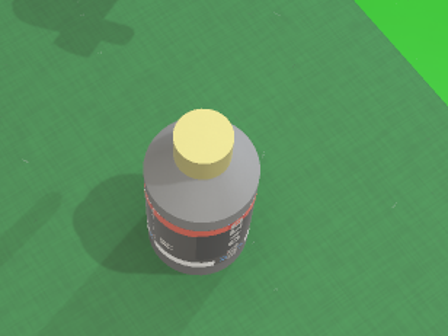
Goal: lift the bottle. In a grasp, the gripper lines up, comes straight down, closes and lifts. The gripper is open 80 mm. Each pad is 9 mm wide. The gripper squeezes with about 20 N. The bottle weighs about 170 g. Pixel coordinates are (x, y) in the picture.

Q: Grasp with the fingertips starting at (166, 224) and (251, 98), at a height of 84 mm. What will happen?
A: It's held firmly, and lifts cleanly.
